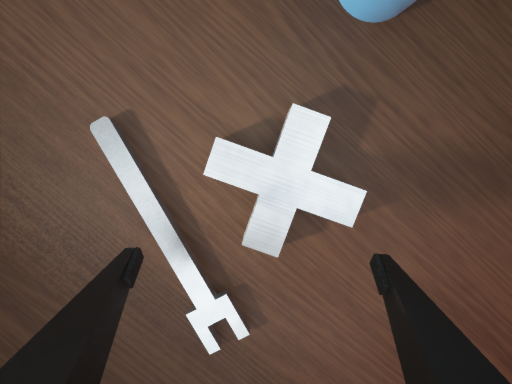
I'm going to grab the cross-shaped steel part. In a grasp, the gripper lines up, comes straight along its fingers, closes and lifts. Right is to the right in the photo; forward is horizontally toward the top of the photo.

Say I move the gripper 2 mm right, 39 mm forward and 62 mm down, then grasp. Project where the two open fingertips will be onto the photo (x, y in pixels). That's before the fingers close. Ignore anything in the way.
[179, 166] and [340, 170]

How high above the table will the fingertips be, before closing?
-5 mm

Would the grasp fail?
Yes

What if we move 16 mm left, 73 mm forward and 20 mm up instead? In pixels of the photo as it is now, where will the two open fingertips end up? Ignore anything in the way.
[71, 83] and [358, 90]

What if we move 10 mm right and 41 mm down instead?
[184, 230] and [361, 234]
